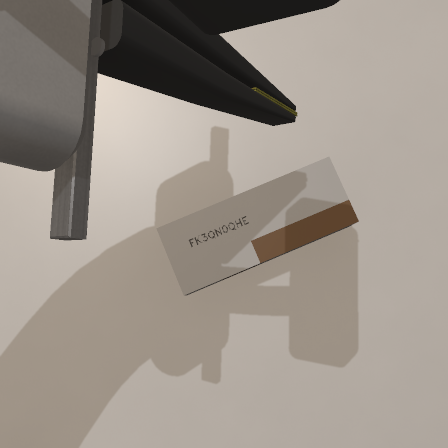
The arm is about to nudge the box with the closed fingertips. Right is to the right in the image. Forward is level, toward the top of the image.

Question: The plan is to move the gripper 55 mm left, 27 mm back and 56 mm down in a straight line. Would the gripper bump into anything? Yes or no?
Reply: No
